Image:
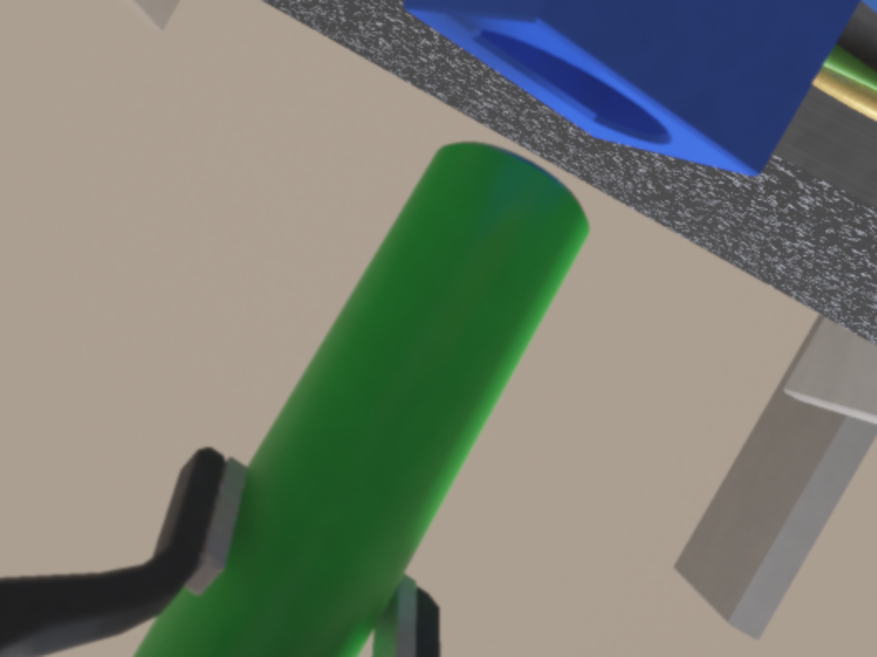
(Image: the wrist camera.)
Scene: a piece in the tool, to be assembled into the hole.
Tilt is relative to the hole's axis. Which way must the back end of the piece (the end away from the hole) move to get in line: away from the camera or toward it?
Away from the camera
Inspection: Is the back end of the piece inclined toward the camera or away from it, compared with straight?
The back end is inclined 18.2° toward the camera.
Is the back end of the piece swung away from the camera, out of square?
No
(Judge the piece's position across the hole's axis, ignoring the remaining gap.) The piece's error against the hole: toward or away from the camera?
Away
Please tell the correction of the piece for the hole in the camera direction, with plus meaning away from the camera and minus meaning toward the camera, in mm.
-11.4 mm
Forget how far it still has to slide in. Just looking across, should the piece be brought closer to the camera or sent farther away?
closer
